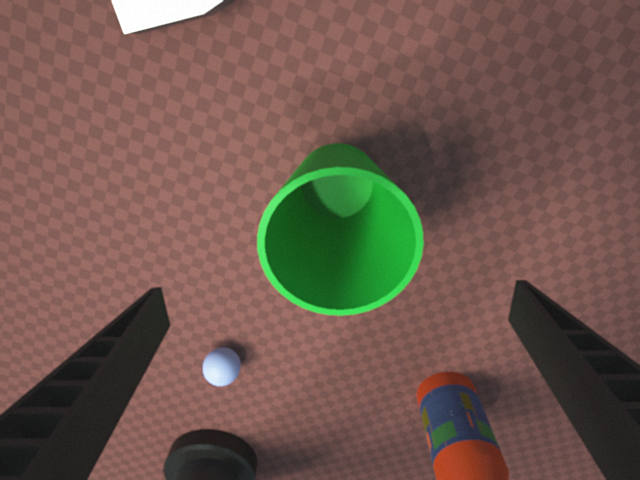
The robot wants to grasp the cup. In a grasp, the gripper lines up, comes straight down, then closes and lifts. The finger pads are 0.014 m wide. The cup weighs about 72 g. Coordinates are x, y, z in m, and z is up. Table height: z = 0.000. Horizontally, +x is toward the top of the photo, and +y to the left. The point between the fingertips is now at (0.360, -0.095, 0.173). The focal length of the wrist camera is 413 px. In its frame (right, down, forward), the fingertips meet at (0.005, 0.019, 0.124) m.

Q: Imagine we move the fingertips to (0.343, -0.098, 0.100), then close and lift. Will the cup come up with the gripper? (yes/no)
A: no

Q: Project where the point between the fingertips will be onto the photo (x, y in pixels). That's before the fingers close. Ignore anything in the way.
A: (339, 246)

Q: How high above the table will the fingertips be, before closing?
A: 0.100 m
